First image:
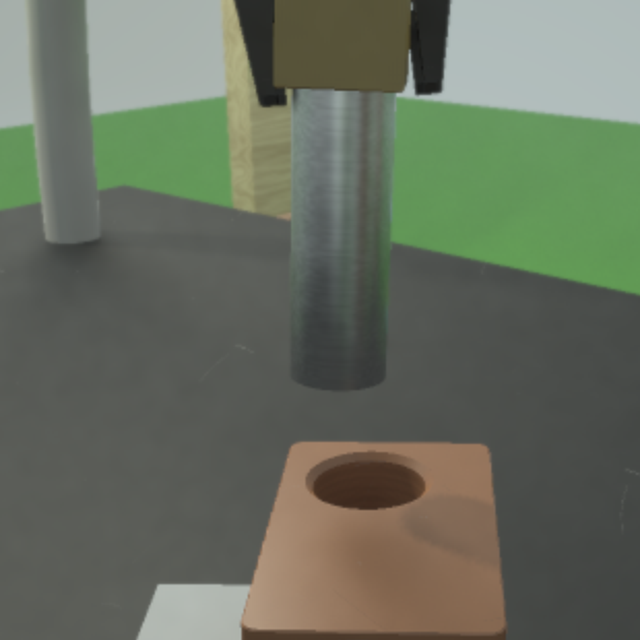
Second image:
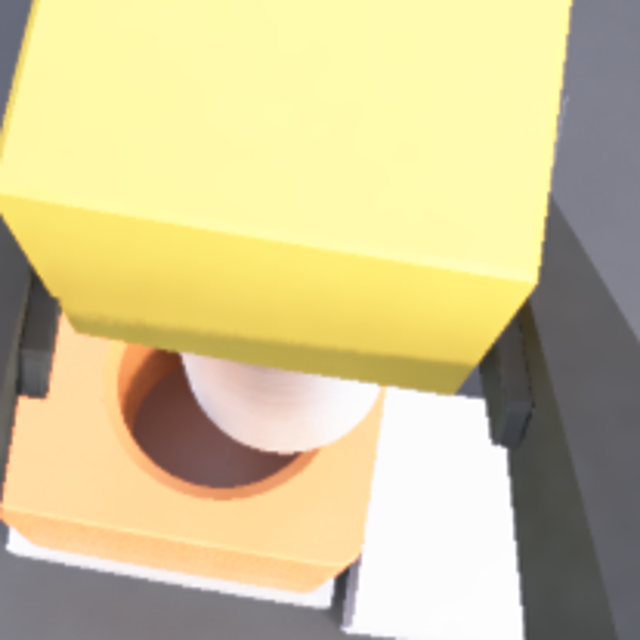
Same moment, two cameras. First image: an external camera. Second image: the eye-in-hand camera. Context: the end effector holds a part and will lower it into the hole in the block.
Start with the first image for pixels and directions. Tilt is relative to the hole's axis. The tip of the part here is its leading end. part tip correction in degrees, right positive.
3

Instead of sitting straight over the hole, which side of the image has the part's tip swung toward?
Left

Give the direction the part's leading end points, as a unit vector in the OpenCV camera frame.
[-0.04, 0.94, 0.34]

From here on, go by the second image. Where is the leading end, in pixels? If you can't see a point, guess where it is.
(285, 353)

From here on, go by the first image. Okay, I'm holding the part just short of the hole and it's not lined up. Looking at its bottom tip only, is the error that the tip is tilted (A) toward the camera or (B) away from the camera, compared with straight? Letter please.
A

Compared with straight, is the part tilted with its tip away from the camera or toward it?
It's tilted with its tip toward the camera.

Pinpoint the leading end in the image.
(338, 374)

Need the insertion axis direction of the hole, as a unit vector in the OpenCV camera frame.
[0.00, 0.93, 0.37]

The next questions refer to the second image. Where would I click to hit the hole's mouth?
(222, 382)

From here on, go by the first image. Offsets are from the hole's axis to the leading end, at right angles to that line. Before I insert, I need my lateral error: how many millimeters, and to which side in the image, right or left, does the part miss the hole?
7.7 mm, left

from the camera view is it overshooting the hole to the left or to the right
to the left

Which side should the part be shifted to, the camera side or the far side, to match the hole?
The camera side, 1.6 mm.

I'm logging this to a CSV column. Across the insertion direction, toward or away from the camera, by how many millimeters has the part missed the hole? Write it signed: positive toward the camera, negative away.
-1.6

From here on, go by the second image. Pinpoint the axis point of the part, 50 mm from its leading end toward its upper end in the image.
(290, 258)

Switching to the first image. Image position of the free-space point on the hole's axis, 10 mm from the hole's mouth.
(368, 445)

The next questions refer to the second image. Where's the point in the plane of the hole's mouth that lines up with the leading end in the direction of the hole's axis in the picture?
(274, 398)

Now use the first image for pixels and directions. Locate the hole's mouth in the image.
(369, 479)

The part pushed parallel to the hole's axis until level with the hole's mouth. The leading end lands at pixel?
(340, 477)

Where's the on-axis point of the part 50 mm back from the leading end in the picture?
(342, 183)

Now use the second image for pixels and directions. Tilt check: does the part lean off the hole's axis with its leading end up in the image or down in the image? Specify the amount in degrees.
Up, 2 degrees

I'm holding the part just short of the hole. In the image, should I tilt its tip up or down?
Down
